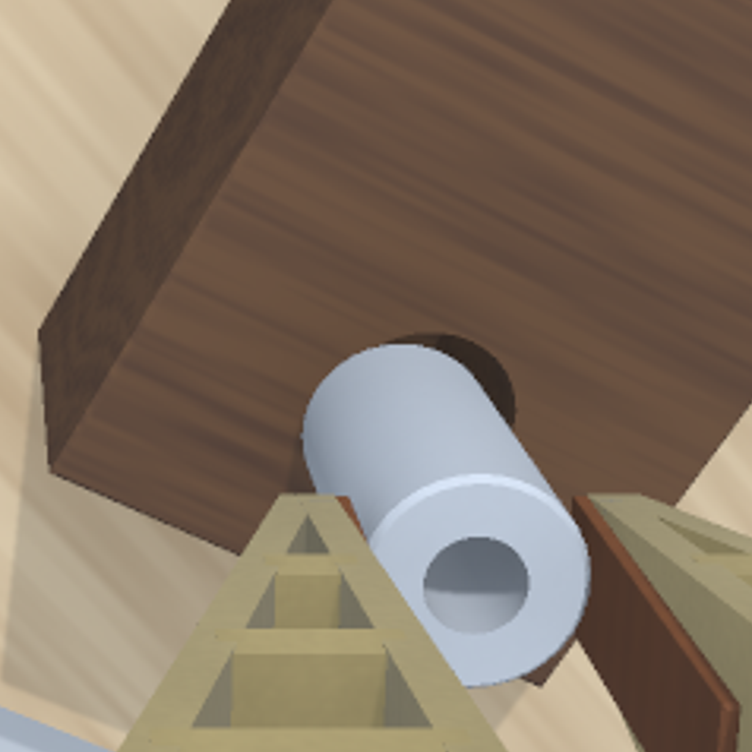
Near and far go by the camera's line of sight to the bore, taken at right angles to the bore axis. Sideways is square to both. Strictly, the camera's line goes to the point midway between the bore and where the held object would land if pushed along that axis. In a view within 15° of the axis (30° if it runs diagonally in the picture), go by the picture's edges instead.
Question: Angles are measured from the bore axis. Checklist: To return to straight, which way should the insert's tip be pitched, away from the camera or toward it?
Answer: The tip should be pitched 8° toward the camera.
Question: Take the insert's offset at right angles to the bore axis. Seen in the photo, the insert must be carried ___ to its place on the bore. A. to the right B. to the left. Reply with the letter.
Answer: A
